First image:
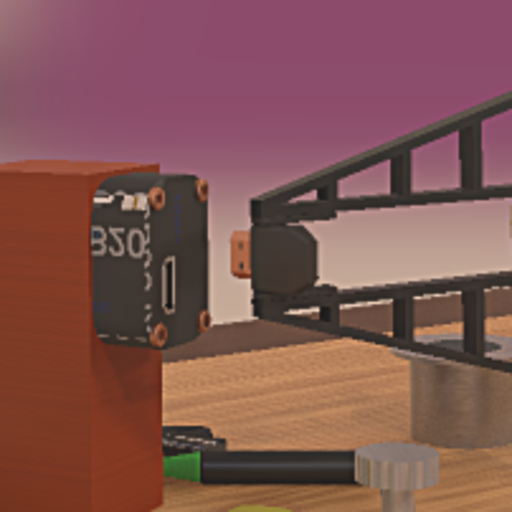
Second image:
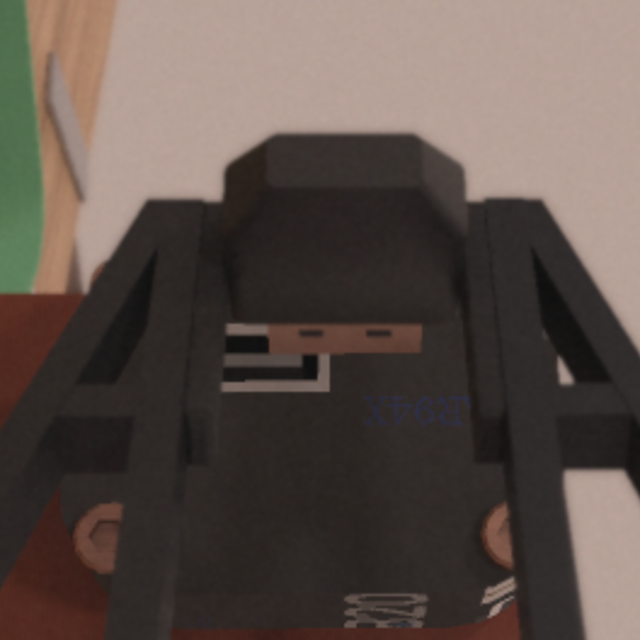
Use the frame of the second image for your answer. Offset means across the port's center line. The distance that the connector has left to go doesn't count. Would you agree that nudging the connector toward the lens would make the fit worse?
Yes
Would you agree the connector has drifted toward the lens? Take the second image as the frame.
Yes
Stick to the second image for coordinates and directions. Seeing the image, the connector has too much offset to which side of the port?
The right
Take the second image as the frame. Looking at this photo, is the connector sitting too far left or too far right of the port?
It's sitting too far right.
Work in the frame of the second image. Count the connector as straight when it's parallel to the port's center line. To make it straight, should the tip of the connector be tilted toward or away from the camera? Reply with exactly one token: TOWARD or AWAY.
AWAY
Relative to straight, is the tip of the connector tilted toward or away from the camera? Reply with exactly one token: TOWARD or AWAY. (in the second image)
TOWARD
